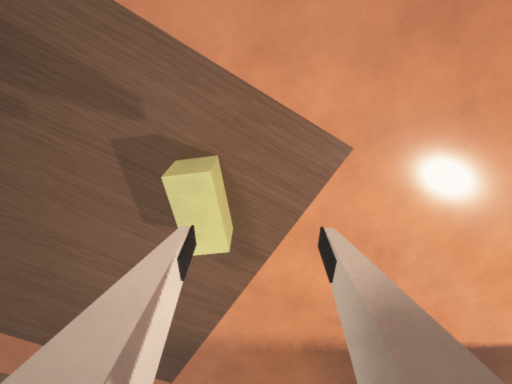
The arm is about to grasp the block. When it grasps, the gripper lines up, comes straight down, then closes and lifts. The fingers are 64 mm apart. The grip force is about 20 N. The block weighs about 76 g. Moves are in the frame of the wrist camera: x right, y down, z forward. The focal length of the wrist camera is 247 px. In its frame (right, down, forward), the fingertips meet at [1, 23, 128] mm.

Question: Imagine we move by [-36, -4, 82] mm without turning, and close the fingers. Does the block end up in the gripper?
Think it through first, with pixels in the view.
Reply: Open fingertips: [176, 213] and [252, 214]
Their height above the table: 13 mm
Way in: clear.
The fingers overlap it by 20 mm from their tips.
Width at the pads: 37 mm
Once gripped, the pads press on it about 10° from head-on.
Weight: about 76 g
Center of mass: [202, 206], 10 mm horizontally from the middle of where it's gripped
The pads can hold that.
Answer: Yes.

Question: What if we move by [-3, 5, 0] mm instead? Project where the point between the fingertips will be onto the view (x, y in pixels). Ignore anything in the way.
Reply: [251, 244]

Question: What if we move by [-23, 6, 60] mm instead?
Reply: [226, 229]

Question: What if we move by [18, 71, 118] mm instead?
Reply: [274, 285]

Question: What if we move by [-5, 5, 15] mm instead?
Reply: [247, 239]
